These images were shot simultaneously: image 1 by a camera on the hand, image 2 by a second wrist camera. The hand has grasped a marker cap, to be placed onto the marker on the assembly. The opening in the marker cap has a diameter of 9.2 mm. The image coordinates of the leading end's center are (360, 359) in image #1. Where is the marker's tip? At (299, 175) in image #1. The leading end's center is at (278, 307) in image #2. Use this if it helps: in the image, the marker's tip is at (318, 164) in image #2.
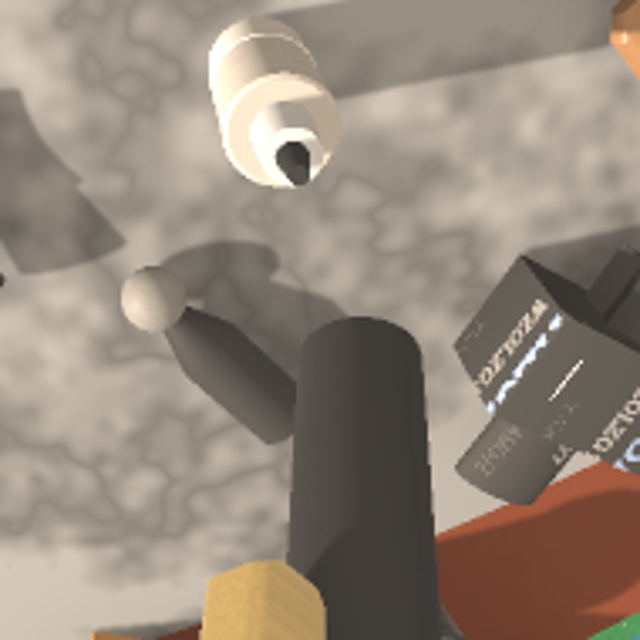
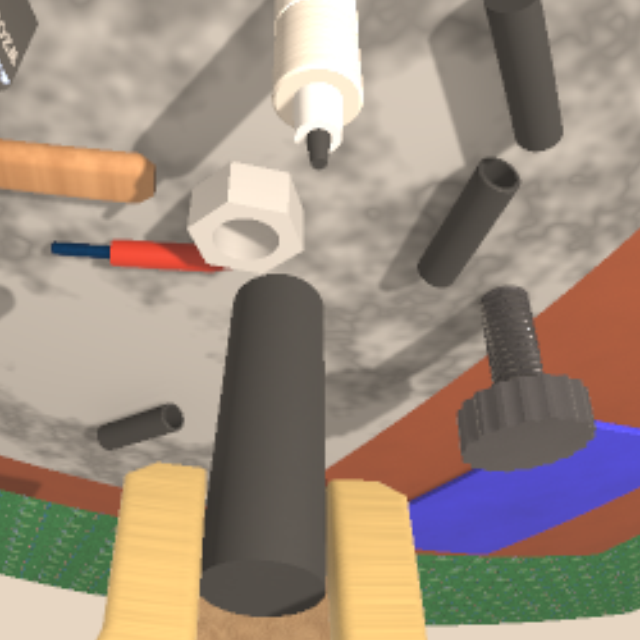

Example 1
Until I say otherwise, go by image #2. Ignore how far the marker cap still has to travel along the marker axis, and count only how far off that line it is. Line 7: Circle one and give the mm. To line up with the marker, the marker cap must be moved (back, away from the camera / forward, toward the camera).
Back, away from the camera, 4.0 mm
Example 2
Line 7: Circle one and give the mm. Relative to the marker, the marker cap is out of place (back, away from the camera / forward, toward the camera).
Forward, toward the camera, 4.0 mm
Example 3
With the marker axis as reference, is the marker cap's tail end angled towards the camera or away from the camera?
Towards
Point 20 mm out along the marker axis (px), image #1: (328, 251)
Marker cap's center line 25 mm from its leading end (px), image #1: (361, 584)
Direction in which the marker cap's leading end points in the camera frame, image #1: [0.00, -0.51, 0.86]
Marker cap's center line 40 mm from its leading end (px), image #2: (261, 582)
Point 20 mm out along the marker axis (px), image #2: (320, 266)
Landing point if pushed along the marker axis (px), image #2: (283, 146)
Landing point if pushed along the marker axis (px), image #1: (311, 226)
